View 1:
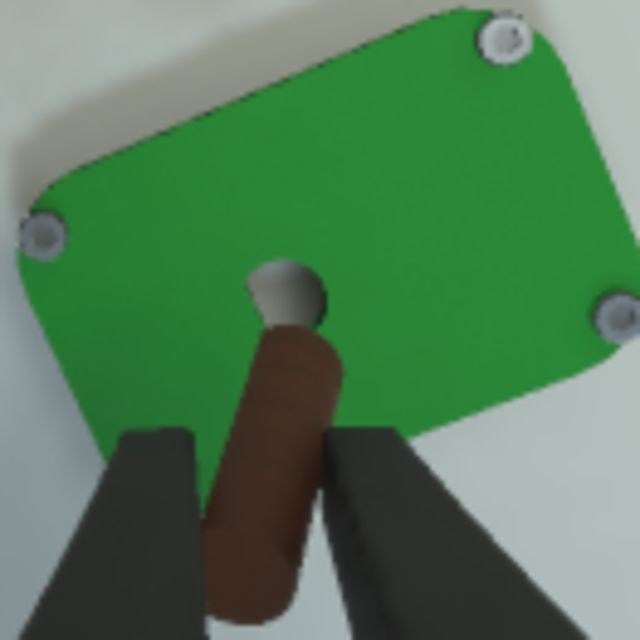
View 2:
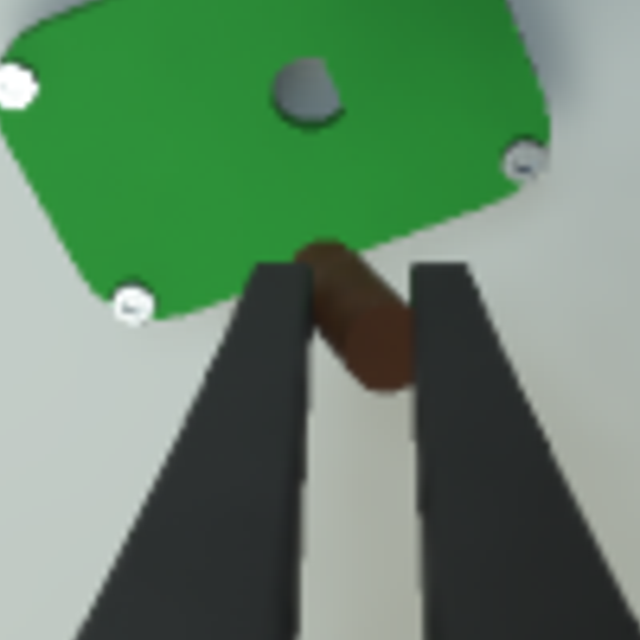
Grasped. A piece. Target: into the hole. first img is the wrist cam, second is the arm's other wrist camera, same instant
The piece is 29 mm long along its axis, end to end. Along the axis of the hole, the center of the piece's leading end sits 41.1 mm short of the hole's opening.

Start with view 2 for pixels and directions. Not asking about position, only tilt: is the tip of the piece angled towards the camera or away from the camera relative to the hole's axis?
Away
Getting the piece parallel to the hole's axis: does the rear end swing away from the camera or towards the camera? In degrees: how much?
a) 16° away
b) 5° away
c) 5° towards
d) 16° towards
a
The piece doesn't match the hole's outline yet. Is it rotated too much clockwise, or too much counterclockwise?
It's rotated too much clockwise.
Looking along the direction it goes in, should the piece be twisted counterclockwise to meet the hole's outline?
Yes.
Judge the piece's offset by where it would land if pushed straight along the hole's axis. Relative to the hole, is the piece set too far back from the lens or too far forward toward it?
Too far back from the lens, 5.1 mm.
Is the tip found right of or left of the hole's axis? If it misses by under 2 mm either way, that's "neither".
Right
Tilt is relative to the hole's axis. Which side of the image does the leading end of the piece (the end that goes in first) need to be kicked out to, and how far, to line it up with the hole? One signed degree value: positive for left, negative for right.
-13°
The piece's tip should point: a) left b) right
b
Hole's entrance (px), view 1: [283, 302]
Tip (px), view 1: [292, 367]
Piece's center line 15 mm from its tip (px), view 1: [265, 463]
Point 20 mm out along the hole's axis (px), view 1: [297, 351]
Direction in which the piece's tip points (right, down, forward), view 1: [0.31, -0.42, 0.85]
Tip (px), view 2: [325, 278]
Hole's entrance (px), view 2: [310, 94]
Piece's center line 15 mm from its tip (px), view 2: [355, 311]
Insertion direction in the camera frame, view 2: [-0.01, -0.48, 0.88]
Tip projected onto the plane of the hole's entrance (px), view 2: [328, 129]
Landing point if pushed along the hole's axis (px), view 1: [263, 262]
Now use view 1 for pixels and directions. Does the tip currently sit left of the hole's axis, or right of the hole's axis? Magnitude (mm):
1.0 mm left
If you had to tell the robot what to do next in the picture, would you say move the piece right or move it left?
I'd say move it right.
